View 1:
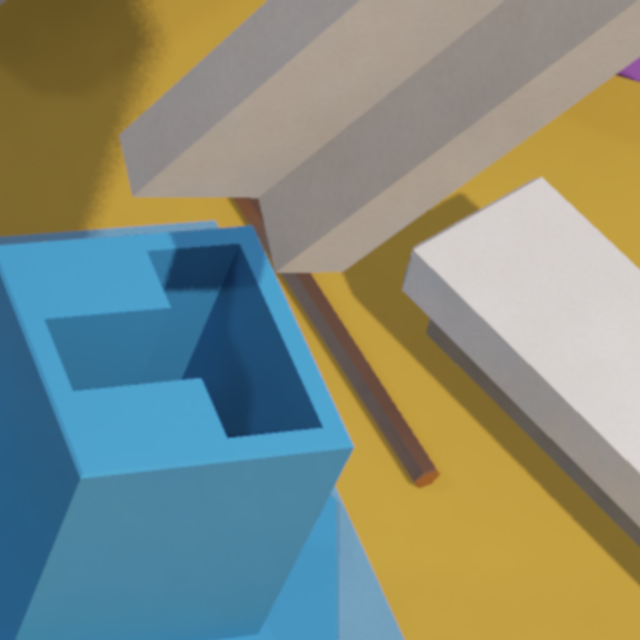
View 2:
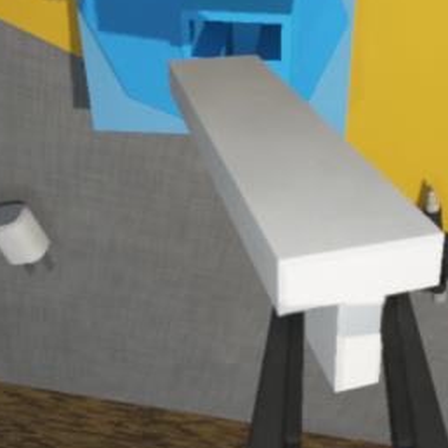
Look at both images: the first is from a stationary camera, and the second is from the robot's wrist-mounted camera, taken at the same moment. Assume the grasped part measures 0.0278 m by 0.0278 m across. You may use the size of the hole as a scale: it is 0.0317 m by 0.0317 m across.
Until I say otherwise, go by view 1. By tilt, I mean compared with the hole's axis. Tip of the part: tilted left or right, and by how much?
Left by 17°
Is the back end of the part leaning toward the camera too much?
Yes
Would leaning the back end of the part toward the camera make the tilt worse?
Yes
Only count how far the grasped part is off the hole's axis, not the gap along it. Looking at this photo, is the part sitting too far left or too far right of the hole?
It's sitting too far left.
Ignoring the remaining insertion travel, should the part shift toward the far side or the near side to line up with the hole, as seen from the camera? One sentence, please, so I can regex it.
It should shift toward the near side.
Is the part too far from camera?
Yes
